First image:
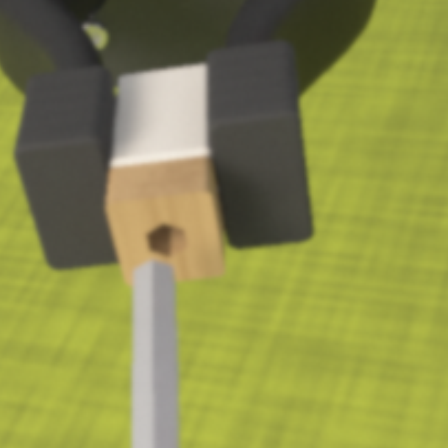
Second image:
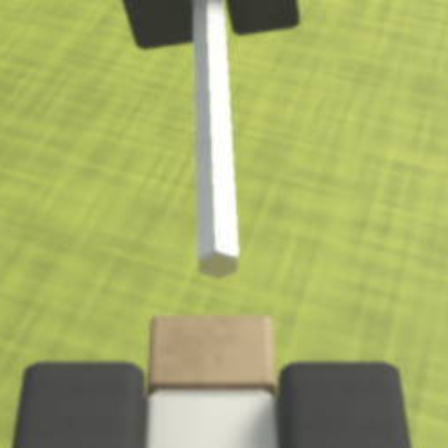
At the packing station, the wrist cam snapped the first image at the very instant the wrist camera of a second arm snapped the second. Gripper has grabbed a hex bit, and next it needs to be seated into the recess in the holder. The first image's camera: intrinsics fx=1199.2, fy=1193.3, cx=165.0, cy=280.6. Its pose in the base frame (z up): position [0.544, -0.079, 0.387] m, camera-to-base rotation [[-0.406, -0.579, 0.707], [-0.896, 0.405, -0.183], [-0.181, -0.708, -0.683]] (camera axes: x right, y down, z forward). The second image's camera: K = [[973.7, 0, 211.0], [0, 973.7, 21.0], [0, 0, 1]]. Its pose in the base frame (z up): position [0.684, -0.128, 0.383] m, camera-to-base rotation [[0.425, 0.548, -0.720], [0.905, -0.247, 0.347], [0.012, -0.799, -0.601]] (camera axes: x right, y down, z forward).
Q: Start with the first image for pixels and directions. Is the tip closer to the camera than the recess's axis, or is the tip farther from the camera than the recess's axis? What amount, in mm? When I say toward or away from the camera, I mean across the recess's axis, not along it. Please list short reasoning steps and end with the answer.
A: The first image: tip at x=155, y=274, recess at x=166, y=240
The second image: tip at x=218, y=266, recess at x=211, y=351
Let g be the gap along the axis, d the offset away from the first image's camera, and s the offset to the right in the first image
s ≈ -1.1 mm
In the first image it looks 3.4 mm out along the axis: 0.63 g + 0.77 d + 0.01 s = 3.4
In the second image it looks 7.9 mm out along the axis: 0.85 g - 0.51 d - 0.1 s = 7.9
Solving: g = 7.9 mm, d = -2.1 mm
So: closer, 2.1 mm
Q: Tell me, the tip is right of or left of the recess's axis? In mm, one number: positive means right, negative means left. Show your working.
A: Tip at x=155, y=274, recess at x=166, y=240
Gap along the axis ≈ 7.8 mm
Pushed straight in, it lands at x=157, y=225
Its miss has a component of 10.3 px left
Scale that way ≈ 9.53 px/mm
Offset = 10.3 / 9.53 = 1.1 mm
So: -1.1
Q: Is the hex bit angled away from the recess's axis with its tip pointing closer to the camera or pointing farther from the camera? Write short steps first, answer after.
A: If it were straight, the hex bit would be seen about 41° from end-on
It's seen about 44° from end-on
Its back end leans 44 - 41 = 3° farther from the camera, so its tip points closer to the camera
So: closer
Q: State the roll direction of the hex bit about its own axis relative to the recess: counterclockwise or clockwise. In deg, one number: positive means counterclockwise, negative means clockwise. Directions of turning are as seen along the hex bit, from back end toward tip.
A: -3
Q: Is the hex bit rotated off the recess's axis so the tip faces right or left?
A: left
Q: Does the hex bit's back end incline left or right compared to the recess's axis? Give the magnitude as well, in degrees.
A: right, 2°
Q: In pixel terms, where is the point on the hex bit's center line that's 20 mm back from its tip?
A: x=156, y=430
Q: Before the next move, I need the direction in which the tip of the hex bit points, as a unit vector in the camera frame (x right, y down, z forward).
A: [-0.01, -0.69, 0.72]
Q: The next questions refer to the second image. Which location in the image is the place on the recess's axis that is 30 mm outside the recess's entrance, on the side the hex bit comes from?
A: x=211, y=119
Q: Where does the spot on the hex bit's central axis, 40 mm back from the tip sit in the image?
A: x=208, y=21
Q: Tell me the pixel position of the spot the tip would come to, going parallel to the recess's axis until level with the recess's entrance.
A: x=218, y=338
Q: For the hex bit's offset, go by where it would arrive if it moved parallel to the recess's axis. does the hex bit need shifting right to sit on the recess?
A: no
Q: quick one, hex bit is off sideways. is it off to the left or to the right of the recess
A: to the right
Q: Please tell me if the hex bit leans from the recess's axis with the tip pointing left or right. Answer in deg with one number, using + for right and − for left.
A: 1
